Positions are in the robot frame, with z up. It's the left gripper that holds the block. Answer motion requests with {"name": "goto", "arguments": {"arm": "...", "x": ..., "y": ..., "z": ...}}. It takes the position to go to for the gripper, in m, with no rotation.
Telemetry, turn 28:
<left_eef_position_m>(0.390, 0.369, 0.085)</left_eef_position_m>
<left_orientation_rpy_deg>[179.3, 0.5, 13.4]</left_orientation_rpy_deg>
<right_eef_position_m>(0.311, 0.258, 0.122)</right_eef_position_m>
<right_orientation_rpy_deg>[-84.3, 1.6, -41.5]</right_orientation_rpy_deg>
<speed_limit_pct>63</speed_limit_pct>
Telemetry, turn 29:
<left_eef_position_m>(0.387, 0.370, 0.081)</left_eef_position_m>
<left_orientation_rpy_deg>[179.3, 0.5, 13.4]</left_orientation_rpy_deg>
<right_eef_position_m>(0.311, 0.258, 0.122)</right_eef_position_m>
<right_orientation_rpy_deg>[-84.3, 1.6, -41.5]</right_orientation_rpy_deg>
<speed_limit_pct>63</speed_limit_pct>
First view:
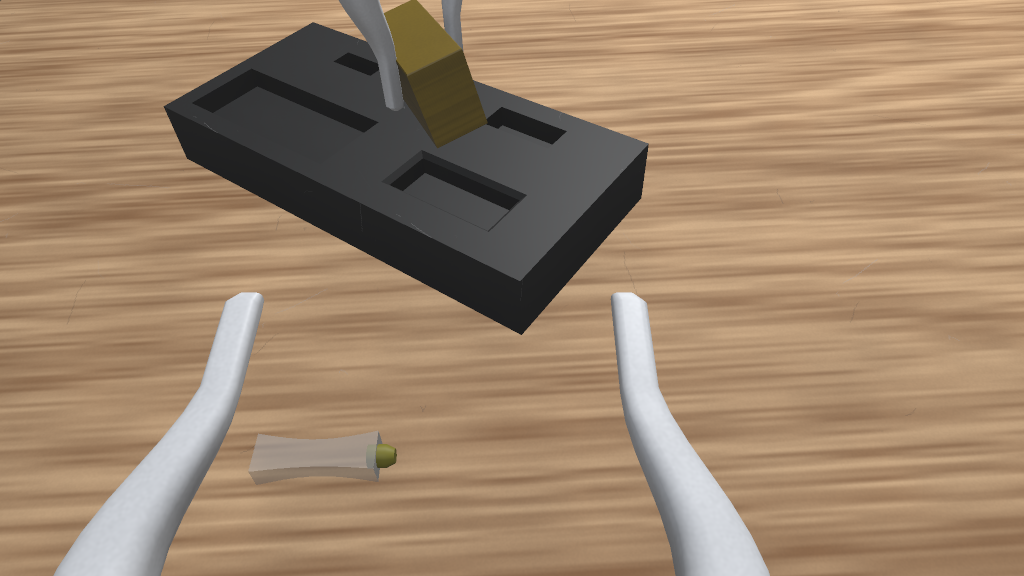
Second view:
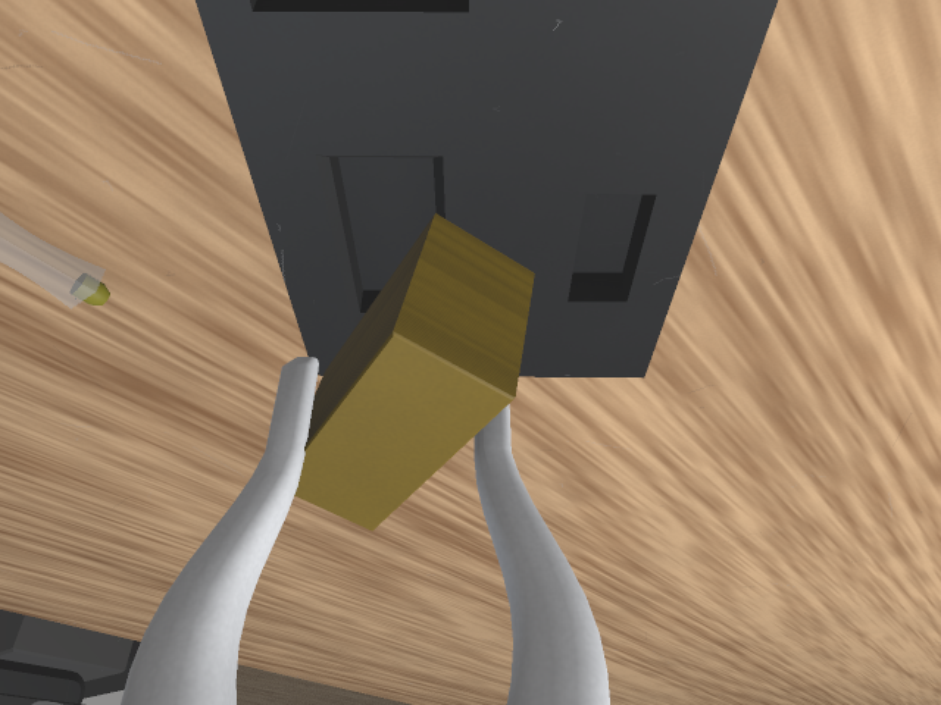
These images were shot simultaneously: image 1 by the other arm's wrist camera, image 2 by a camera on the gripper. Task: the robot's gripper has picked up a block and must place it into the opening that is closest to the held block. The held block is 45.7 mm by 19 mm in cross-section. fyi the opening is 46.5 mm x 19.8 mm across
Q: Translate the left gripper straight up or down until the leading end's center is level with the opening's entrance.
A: {"name": "goto", "arguments": {"arm": "left", "x": 0.387, "y": 0.370, "z": 0.053}}
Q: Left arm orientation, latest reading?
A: [179.3, 0.5, 13.4]
